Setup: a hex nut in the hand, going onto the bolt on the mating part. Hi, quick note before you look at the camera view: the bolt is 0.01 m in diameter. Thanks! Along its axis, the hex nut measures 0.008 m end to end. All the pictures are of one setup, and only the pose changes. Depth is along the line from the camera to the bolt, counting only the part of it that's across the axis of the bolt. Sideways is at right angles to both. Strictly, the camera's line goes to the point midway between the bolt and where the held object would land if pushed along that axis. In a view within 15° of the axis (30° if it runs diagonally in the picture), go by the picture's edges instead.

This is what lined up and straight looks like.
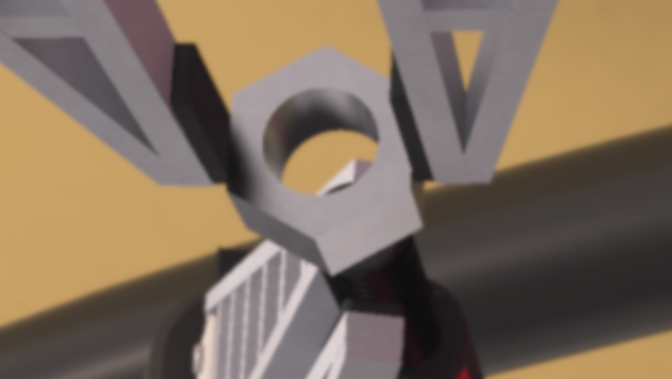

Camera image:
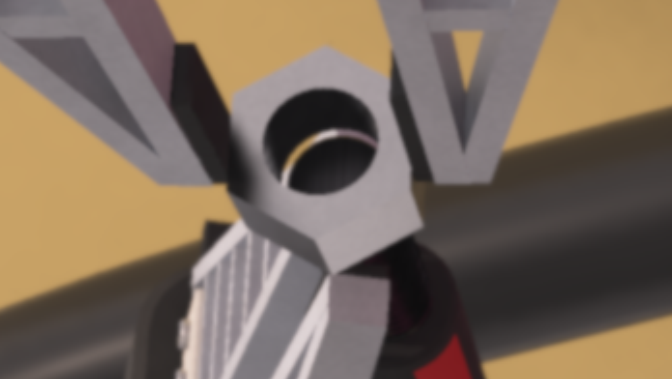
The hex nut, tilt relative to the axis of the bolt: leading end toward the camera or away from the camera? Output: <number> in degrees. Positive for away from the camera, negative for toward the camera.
0.3
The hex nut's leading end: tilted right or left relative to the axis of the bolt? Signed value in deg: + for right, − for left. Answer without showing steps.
0.3
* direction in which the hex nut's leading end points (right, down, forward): [0.05, 0.29, 0.96]

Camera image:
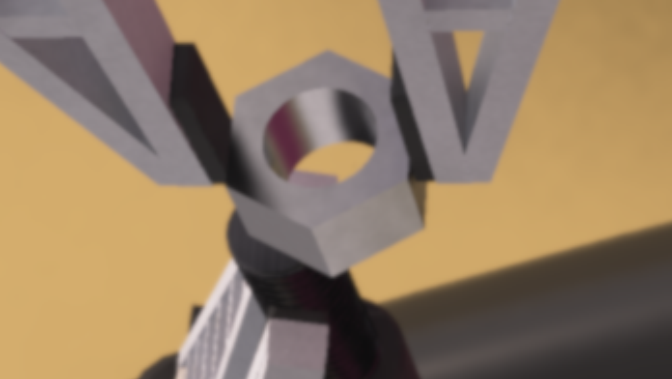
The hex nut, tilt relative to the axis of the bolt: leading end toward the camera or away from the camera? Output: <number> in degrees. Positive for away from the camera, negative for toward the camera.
-4.2
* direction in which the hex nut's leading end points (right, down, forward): [0.10, 0.42, 0.90]

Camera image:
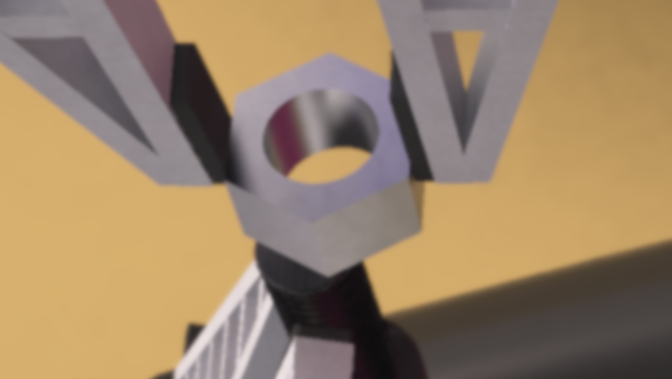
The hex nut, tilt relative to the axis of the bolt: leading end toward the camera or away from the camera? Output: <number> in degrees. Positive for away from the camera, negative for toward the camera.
-6.8
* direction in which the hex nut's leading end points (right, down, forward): [0.06, 0.48, 0.88]

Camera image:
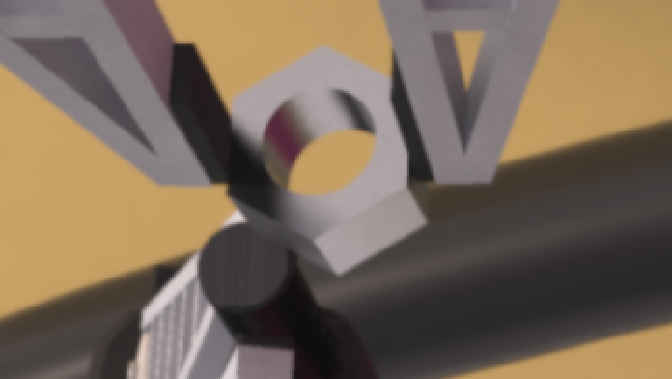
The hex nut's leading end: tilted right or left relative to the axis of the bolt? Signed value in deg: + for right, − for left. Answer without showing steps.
4.6
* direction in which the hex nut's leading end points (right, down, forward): [0.14, 0.28, 0.95]

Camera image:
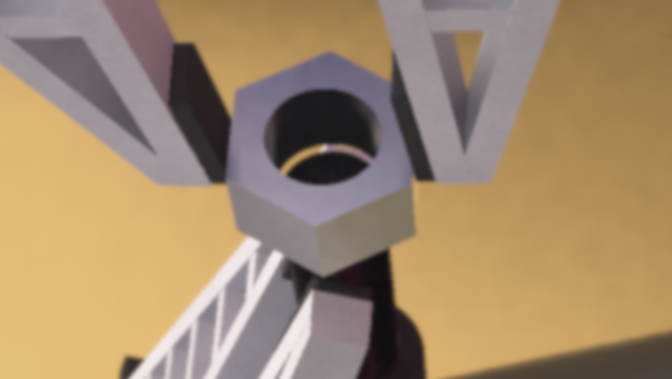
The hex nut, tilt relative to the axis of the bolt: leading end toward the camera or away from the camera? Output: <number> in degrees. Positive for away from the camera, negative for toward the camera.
-0.1
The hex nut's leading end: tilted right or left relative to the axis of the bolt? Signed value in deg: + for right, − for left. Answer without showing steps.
-0.1
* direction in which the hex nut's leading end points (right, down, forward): [-0.04, 0.45, 0.89]

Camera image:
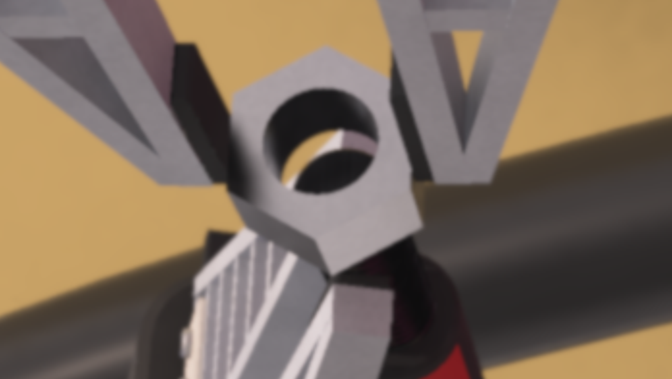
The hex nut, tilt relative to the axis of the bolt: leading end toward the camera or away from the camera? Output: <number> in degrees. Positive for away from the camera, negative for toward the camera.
0.0
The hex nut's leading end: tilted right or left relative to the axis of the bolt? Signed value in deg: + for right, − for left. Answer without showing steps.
0.0
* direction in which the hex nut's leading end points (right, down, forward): [0.05, 0.30, 0.95]

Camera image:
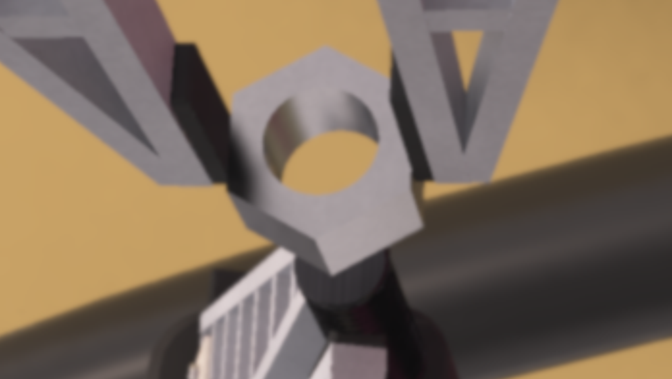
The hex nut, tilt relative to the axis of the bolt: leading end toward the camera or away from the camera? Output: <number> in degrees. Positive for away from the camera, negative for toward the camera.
0.1
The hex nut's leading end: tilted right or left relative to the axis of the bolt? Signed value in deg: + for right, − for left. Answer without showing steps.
0.0
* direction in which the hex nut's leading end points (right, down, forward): [0.05, 0.29, 0.95]
